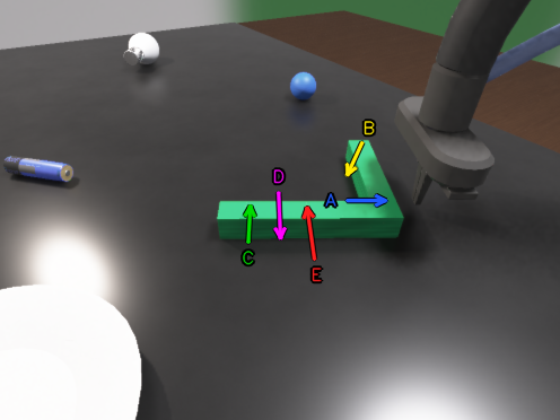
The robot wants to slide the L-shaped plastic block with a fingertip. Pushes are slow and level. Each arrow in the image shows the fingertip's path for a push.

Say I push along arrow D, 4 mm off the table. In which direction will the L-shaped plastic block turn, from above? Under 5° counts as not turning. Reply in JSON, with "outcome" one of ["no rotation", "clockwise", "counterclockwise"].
{"outcome": "counterclockwise"}
